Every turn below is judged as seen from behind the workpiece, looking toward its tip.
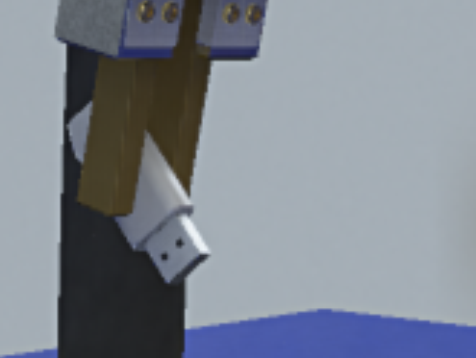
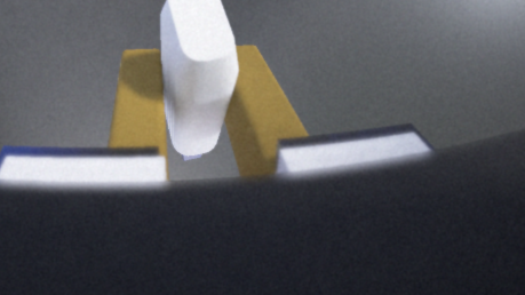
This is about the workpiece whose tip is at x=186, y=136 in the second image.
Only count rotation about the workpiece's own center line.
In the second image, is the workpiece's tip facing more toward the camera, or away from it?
Away

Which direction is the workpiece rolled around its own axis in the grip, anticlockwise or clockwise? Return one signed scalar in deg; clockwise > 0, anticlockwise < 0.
-10

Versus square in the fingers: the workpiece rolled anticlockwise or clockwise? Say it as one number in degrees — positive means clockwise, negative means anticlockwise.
-10
